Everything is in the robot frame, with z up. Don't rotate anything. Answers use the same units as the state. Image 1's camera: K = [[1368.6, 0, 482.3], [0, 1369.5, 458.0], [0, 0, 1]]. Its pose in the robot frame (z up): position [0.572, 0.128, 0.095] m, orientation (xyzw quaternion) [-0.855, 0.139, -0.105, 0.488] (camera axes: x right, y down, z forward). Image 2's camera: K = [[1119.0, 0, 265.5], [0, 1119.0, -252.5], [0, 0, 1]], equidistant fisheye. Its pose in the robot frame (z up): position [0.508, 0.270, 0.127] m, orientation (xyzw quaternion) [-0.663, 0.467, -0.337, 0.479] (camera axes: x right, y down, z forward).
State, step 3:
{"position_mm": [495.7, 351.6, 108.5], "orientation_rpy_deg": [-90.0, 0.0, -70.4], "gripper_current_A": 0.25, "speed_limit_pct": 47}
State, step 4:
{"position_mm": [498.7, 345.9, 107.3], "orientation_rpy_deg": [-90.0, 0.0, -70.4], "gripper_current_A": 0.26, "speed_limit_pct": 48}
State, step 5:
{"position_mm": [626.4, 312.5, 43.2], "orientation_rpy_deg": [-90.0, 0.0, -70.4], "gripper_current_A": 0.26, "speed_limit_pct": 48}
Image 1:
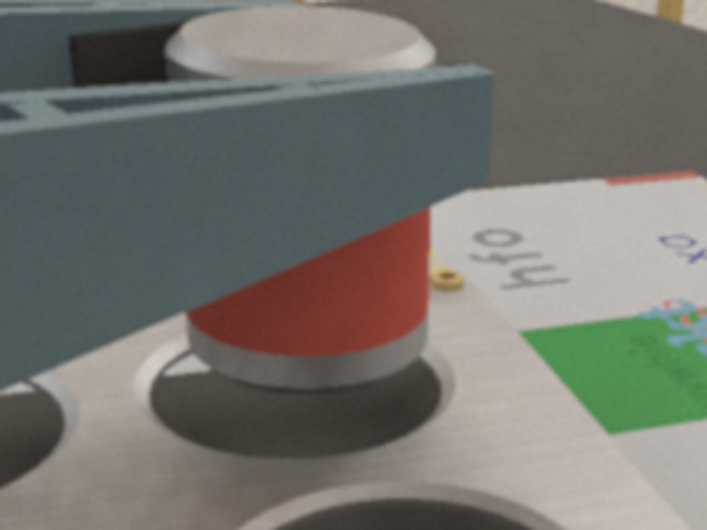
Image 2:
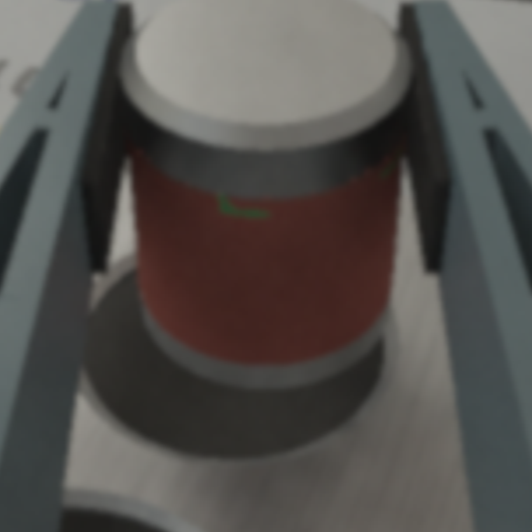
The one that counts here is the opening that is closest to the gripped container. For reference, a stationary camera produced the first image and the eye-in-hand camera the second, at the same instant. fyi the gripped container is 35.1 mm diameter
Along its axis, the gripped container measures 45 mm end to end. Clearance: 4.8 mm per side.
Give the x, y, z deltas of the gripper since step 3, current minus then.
[130.7, -39.1, -65.3]
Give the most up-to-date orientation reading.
[-90.0, 0.0, -70.4]
